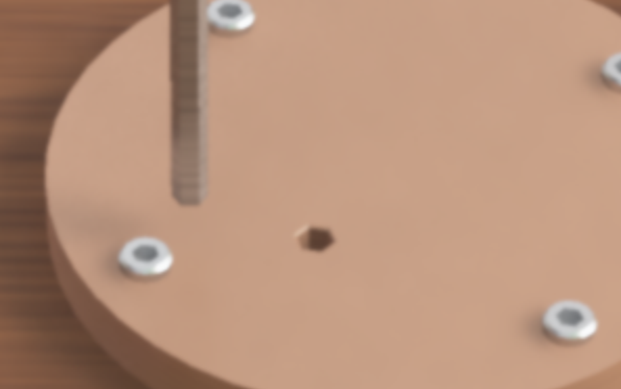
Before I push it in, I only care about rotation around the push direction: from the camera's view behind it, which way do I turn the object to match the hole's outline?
Clockwise

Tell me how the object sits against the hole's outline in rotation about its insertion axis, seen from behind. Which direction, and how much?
Counterclockwise, 14 degrees

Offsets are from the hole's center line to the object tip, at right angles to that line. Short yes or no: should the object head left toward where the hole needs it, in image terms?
No

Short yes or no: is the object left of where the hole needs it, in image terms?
Yes

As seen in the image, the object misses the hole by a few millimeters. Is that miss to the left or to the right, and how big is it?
To the left, 15.1 mm
